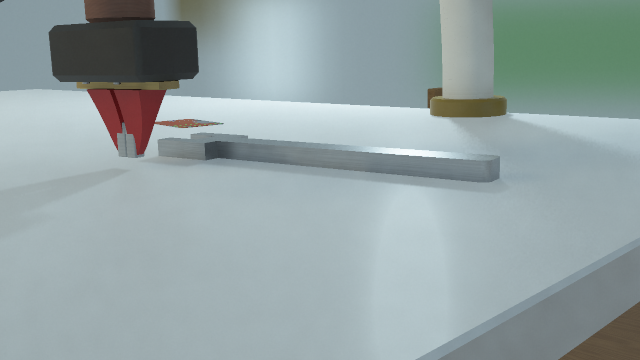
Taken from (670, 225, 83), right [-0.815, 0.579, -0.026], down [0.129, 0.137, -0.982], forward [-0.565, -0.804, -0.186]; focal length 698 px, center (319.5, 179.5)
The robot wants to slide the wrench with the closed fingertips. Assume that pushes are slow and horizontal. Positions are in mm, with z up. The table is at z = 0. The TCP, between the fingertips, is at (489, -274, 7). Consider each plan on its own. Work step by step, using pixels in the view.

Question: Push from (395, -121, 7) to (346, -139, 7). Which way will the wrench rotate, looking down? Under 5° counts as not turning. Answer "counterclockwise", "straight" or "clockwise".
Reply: Center of mass: (299, 153)
Path: (359, 167) to (399, 156)
Looking along the push, its line passes 72 mm right of the center of mass.
Pushing on the right turns it counterclockwise.
Answer: counterclockwise

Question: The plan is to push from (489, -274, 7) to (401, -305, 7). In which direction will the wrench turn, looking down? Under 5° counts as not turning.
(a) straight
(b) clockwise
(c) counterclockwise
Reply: Center of mass: (299, 153)
Path: (131, 156) to (219, 141)
Looking along the push, its line passes 103 mm left of the center of mass.
Pushing on the left turns it clockwise.
Answer: b

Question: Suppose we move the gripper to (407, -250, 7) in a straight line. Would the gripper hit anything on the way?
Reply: Path of the gripper's tip: (131, 156) to (244, 148)
Height above the table: 7 mm to 7 mm
After 51 mm, a finger hits the wrench at (202, 142).
Answer: Yes

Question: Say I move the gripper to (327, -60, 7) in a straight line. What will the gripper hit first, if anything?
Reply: Path of the gripper's tip: (131, 156) to (505, 165)
Height above the table: 7 mm to 7 mm
After 175 mm, a finger hits the wrench at (363, 151).
Answer: The wrench

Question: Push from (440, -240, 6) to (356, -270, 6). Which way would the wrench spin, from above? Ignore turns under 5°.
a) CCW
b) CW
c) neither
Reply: Center of mass: (299, 153)
Path: (212, 155) to (285, 141)
Looking along the push, its line passes 55 mm left of the center of mass.
Pushing on the left turns it clockwise.
Answer: b
